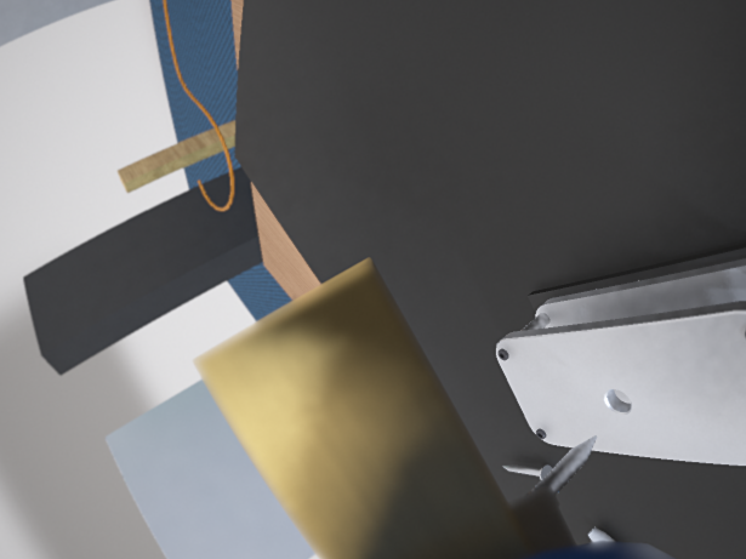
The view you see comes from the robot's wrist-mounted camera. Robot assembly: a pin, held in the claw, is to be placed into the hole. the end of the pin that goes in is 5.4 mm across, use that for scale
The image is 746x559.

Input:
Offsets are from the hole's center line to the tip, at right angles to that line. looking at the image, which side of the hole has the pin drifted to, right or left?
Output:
right
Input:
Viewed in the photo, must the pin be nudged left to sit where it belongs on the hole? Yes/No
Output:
Yes
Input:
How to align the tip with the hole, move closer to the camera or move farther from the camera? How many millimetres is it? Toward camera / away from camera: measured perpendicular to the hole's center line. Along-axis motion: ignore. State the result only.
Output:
Farther, 0.6 mm
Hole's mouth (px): [618, 402]
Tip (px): [595, 436]
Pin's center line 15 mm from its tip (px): [562, 473]
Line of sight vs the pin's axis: 55.0°
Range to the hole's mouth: 13.6 cm
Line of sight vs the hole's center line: 50.1°
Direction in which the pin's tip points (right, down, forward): [0.79, -0.45, 0.42]
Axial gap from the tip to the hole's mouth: 14.4 mm
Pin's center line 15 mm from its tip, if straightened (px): [563, 474]
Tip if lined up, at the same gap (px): [591, 434]
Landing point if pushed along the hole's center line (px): [622, 403]
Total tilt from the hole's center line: 1.7°
